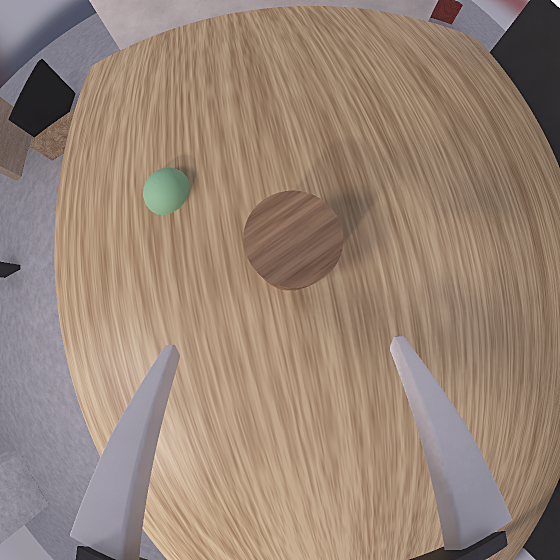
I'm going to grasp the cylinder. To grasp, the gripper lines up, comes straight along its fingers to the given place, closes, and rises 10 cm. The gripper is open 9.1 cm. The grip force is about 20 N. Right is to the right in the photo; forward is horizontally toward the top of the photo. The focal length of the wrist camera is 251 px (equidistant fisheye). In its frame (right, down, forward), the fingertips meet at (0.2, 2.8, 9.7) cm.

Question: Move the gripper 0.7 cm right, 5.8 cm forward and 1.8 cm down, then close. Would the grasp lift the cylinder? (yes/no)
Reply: yes
